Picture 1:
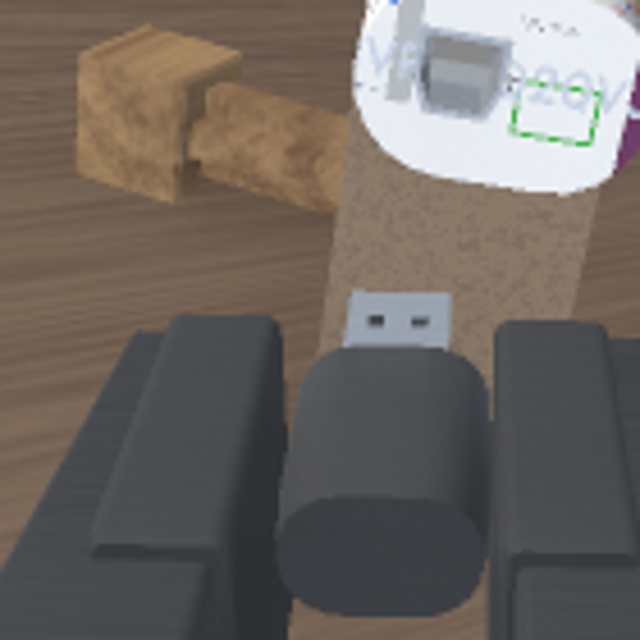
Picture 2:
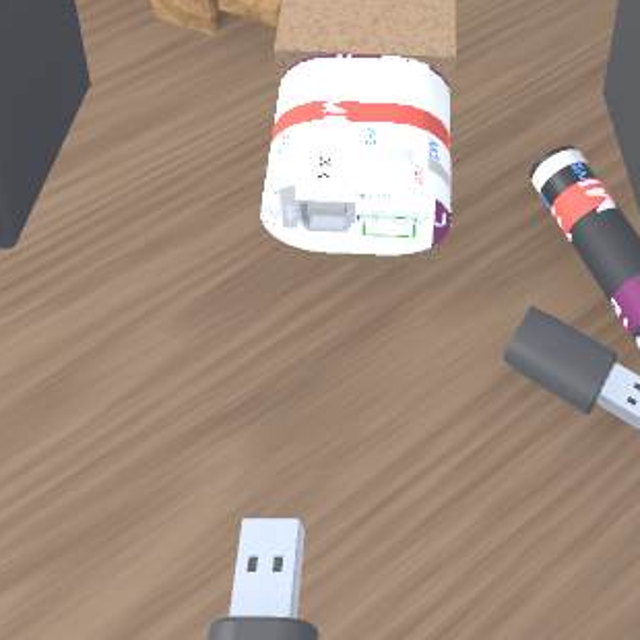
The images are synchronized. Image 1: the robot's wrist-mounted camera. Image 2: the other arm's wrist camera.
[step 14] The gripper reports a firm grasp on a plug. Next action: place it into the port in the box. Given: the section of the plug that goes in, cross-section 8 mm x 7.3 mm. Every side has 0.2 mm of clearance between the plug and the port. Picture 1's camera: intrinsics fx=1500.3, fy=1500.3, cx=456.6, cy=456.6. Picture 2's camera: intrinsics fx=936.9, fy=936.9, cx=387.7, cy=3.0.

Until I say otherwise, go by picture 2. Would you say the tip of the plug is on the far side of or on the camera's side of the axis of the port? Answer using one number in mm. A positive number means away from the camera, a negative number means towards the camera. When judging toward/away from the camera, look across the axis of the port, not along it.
8

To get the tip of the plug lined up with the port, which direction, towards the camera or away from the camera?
Towards
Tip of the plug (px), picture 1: x=401, y=330
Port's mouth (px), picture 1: x=460, y=75
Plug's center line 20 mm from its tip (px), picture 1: x=389, y=456
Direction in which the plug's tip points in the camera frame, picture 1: [0.01, -0.53, 0.85]
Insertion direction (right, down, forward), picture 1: [0.01, -0.53, 0.85]
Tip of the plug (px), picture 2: x=276, y=526
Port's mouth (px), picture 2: x=325, y=216
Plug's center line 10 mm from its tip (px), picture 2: x=267, y=608
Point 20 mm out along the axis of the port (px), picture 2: x=314, y=327
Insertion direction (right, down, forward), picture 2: [0.04, -0.70, 0.71]
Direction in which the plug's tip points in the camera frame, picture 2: [0.04, -0.70, 0.71]
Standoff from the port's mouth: 46 mm
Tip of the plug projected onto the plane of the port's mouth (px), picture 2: x=308, y=240
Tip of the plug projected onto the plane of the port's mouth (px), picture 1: x=418, y=140
